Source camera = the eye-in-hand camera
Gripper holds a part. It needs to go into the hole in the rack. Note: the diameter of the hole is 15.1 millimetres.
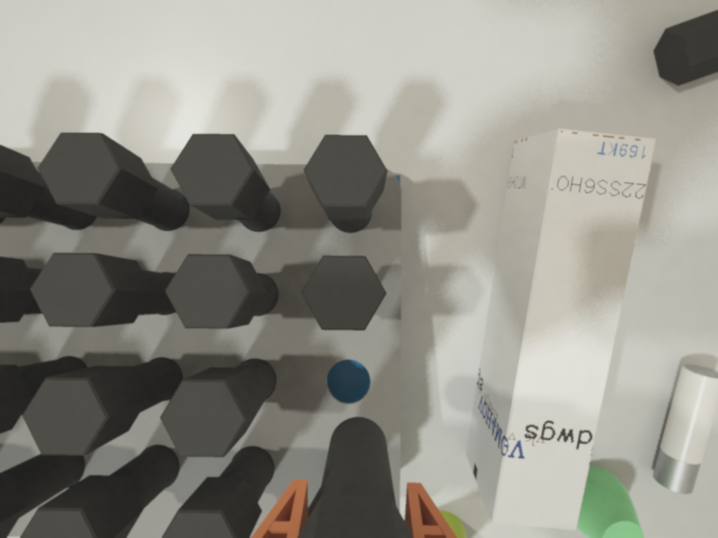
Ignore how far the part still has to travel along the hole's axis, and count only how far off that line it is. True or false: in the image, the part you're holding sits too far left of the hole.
False

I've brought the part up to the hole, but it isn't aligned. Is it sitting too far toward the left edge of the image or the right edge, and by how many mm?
The right edge, 4 mm

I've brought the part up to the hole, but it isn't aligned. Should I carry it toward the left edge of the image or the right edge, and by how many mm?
The left edge, 4 mm

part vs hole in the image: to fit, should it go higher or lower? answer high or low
high

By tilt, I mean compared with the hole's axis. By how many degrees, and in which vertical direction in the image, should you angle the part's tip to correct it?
2° down

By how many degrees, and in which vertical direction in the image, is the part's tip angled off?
2° up
